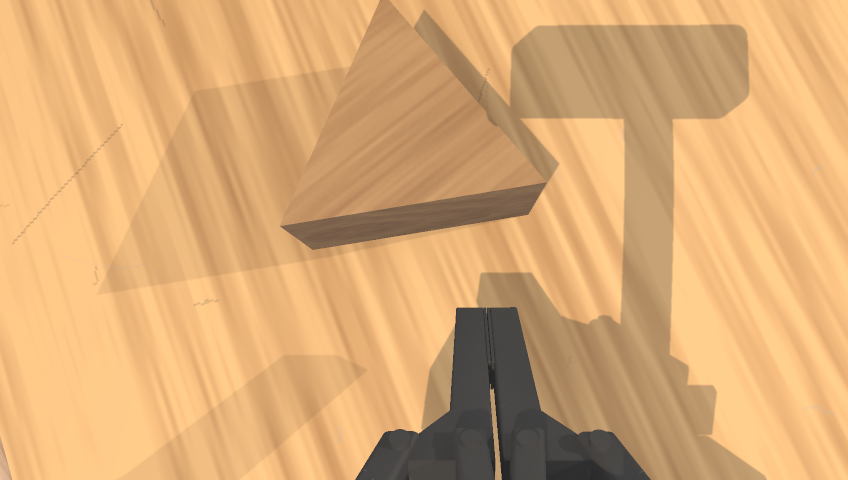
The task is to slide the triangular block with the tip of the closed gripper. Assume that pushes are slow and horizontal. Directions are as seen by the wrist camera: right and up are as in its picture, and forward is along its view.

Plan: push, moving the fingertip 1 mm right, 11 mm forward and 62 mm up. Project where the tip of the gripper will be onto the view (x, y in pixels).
[486, 105]

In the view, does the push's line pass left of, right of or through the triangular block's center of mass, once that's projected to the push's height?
Right of it

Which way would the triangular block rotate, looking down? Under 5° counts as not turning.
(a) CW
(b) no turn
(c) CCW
c
